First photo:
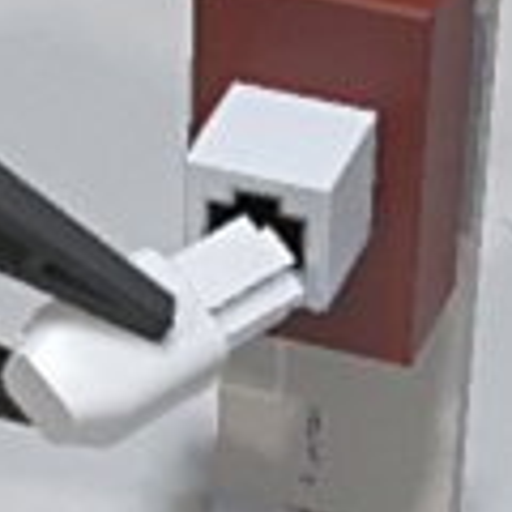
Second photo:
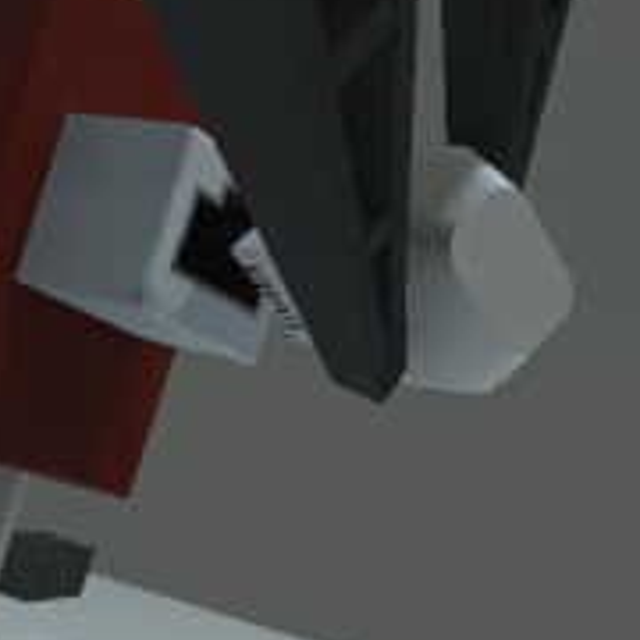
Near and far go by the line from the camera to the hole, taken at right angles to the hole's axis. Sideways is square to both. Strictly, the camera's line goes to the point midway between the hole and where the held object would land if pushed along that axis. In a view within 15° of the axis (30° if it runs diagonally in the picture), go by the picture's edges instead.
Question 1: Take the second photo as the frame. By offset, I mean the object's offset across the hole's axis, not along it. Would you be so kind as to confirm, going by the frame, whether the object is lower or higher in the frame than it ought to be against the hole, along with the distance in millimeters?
Lower, 1 mm
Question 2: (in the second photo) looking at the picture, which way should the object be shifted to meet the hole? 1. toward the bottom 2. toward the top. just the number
2
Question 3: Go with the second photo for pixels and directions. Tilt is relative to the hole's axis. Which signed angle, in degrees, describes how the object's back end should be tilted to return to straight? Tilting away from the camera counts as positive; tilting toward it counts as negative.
+25°
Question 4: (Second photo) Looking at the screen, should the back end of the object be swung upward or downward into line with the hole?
downward
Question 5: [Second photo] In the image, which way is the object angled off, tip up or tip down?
Tip down
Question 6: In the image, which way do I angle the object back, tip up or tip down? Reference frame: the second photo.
Tip up
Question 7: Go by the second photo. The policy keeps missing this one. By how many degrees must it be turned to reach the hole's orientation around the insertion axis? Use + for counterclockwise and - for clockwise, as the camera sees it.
29°
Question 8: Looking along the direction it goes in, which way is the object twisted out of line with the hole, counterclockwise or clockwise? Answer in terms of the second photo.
It's twisted 29° clockwise out of line.
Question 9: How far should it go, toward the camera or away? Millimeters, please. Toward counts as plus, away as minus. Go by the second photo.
+3 mm
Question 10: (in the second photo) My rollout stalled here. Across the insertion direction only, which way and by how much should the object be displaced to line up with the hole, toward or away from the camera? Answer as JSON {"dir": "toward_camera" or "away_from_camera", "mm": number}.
{"dir": "toward_camera", "mm": 3}
